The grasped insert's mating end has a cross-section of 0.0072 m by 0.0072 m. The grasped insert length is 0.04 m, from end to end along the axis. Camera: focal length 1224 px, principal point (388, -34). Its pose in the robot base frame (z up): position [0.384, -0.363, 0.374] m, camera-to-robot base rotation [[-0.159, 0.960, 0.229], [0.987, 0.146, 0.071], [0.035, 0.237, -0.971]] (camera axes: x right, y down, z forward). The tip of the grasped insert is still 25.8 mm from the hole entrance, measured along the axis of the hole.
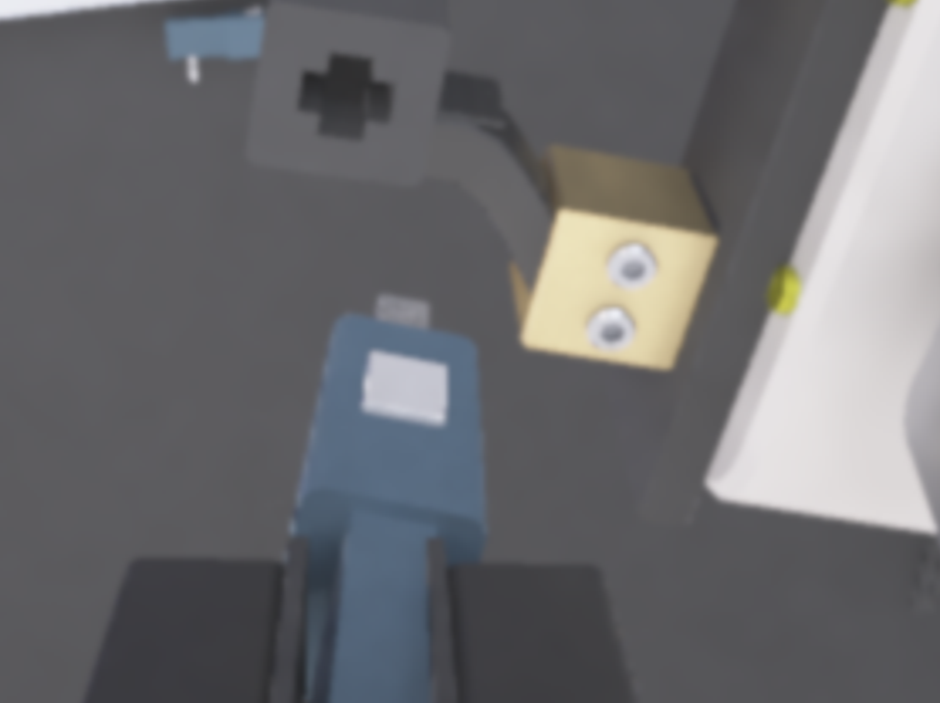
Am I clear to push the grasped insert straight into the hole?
No. Tilt the grasped insert's rear end 3° right, pivoting on its leading end. Shift the grasped insert 4.1 mm left and 4.6 mm towards the camera. Then guide it straight in.
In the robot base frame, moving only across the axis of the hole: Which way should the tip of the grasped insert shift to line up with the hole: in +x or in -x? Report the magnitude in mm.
4.0 mm -x
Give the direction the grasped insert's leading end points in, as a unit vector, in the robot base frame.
[-0.12, 0.07, -0.99]
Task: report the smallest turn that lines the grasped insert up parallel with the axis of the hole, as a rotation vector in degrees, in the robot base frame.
[-4, 1, 0]
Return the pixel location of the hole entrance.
(346, 97)
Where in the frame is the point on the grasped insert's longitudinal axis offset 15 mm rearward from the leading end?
(379, 512)
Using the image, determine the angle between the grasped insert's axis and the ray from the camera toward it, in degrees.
37
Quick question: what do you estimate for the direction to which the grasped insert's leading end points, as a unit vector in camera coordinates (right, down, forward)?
[0.06, -0.34, 0.94]
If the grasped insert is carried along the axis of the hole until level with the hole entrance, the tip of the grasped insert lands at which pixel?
(393, 146)
